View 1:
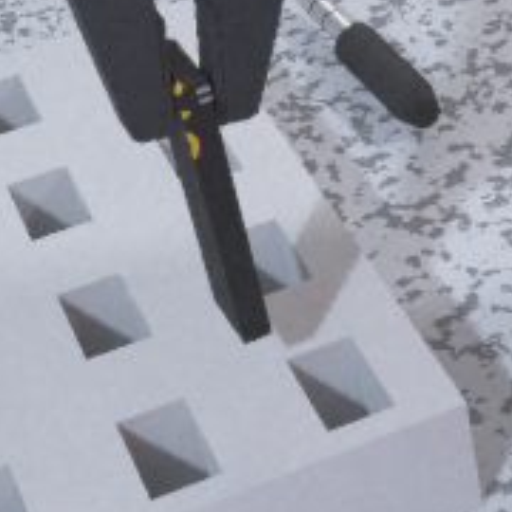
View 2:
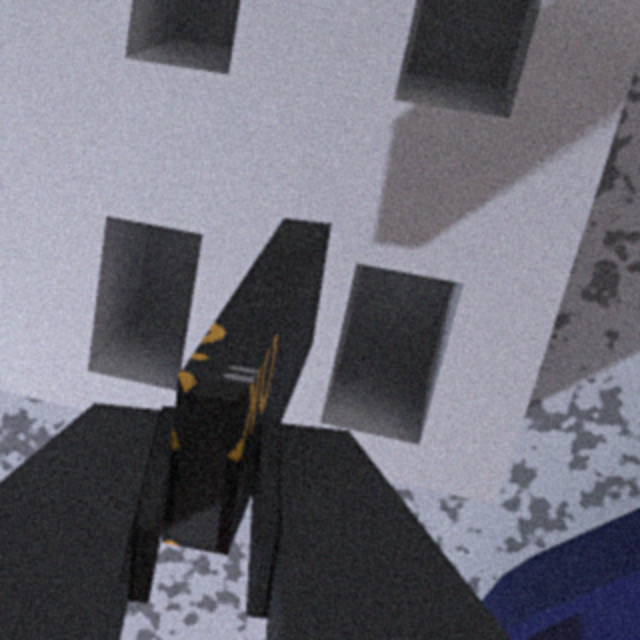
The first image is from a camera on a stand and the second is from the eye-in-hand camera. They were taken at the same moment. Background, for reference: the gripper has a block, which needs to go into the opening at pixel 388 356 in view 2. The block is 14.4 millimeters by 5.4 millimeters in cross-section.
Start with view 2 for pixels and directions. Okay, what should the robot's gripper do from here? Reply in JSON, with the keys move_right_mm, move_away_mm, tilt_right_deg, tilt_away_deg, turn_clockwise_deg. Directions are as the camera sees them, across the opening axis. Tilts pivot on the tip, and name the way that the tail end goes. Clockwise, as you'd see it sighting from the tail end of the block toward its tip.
{"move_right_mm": 13.0, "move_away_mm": 9.9, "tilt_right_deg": 0, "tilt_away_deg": 0, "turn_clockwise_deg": 3}
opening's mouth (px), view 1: (339, 382)
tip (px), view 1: (244, 320)
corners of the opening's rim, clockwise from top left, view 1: (285, 359), (350, 335), (395, 405), (327, 432)
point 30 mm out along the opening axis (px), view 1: (310, 253)
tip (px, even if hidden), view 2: (299, 280)
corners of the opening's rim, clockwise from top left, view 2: (356, 263), (464, 283), (419, 445), (319, 422)
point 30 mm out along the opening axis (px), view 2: (368, 449)
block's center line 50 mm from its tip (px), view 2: (212, 451)
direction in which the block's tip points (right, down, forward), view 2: [0.31, -0.42, 0.85]
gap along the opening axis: 12.1 mm
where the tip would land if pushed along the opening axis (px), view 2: (313, 254)
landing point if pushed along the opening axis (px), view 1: (257, 369)
